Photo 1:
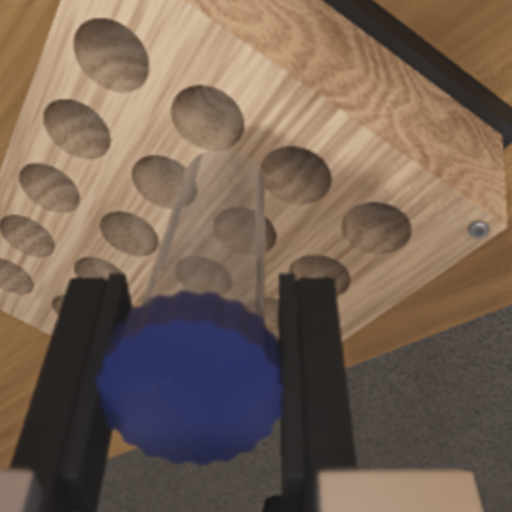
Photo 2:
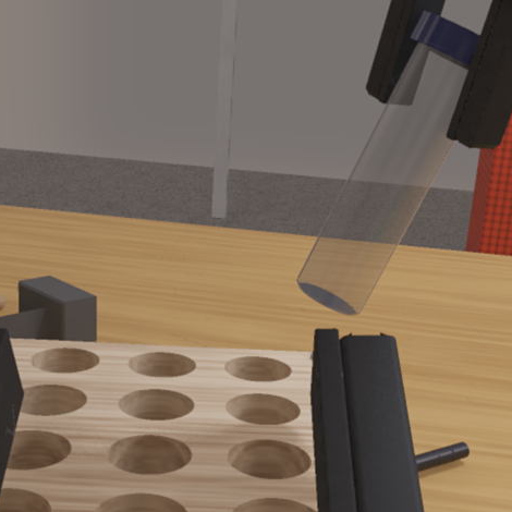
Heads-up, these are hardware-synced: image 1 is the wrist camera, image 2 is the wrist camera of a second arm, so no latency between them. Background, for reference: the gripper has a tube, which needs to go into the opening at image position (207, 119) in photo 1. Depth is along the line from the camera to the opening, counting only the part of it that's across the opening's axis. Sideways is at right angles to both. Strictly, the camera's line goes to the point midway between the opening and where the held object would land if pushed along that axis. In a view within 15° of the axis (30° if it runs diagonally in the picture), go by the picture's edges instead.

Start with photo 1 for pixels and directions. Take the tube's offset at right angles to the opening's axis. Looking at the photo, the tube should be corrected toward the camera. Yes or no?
No
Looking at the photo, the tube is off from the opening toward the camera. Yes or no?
Yes
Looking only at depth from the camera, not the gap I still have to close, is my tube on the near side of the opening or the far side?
It's on the near side.
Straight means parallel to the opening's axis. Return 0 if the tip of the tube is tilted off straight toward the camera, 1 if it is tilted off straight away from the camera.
1
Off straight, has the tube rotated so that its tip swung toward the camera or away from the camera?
Away from the camera
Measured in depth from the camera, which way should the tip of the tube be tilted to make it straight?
Toward the camera
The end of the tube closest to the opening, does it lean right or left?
It leans left.
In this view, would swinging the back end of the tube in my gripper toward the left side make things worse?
No
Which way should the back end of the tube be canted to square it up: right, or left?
It should be canted left.
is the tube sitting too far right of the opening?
yes
